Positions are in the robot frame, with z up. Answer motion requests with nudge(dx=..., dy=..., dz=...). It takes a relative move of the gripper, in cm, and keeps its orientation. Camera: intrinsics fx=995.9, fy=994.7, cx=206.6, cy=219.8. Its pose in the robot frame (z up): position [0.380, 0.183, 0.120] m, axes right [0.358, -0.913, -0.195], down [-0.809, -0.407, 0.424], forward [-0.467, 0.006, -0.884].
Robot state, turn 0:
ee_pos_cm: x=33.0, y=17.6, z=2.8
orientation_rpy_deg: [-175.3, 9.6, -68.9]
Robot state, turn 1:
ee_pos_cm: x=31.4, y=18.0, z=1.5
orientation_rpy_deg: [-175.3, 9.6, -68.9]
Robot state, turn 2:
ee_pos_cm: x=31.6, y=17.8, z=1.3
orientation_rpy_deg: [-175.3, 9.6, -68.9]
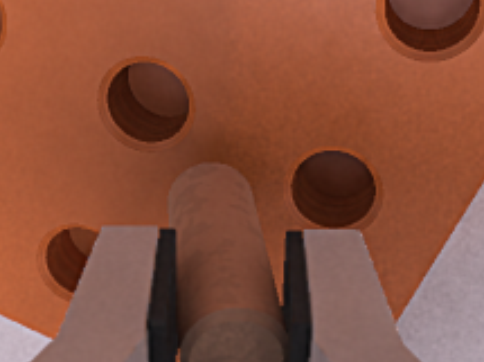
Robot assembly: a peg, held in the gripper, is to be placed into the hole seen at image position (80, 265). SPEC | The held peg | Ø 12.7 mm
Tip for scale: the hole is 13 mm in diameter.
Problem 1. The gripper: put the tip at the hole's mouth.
nudge(dx=-2.5, dy=1.5, dz=-0.7)
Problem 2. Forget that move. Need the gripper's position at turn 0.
x=33.0, y=17.6, z=2.8
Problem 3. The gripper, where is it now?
x=31.6, y=17.8, z=1.3
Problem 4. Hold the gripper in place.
nudge(dx=0.0, dy=0.0, dz=0.0)
